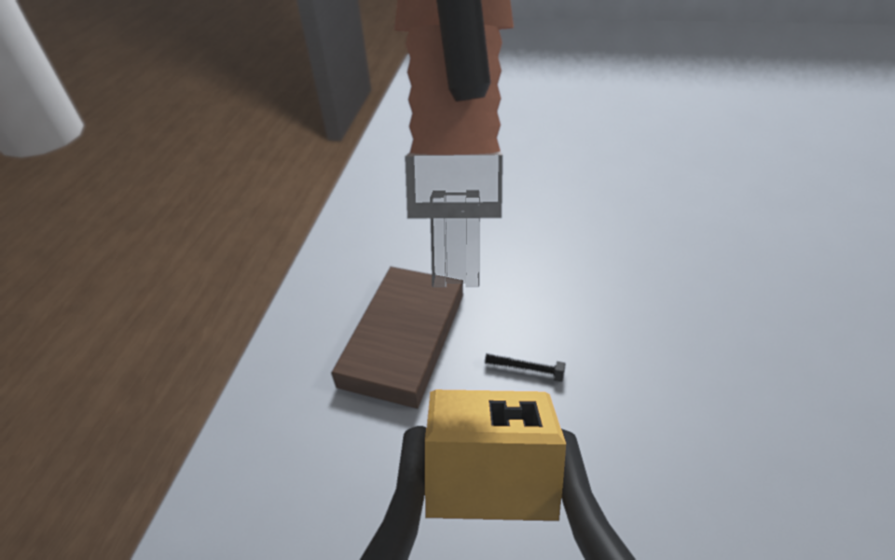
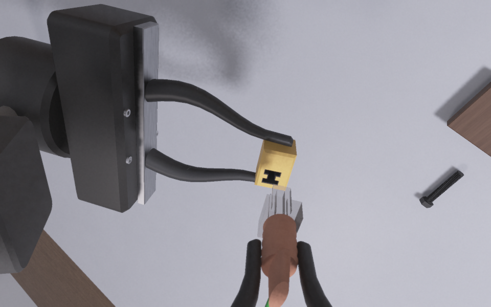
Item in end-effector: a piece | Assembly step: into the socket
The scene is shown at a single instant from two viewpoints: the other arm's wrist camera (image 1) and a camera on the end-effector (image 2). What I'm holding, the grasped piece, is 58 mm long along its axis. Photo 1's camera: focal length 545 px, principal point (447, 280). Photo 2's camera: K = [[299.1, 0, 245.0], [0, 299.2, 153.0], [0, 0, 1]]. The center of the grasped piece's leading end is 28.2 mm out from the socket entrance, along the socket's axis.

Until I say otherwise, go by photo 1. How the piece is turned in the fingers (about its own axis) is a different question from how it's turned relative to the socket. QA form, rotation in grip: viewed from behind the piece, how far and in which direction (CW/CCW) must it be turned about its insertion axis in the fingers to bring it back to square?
11.7° CCW

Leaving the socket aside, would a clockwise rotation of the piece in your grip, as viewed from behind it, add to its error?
Yes

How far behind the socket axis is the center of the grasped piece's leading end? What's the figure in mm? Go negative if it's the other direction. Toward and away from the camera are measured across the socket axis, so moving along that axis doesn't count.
1.3

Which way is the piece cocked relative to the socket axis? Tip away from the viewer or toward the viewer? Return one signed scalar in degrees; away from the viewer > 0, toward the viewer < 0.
1.2

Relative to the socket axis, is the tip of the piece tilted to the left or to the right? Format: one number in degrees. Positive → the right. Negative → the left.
1.4
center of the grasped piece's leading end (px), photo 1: (456, 280)
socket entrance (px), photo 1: (514, 413)
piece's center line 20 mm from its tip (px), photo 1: (455, 178)
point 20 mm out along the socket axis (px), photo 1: (519, 324)
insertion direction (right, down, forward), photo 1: [-0.01, 0.96, 0.29]
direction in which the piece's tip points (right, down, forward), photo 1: [0.01, 0.95, 0.31]
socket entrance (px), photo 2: (271, 177)
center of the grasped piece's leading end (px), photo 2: (279, 192)
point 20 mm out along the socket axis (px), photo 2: (270, 199)
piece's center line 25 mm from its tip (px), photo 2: (279, 228)
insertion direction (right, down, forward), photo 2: [0.09, -0.54, 0.84]
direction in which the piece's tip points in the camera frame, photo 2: [0.11, -0.51, 0.85]
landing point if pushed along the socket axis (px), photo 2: (279, 161)
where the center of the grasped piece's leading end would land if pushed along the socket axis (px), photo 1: (454, 406)
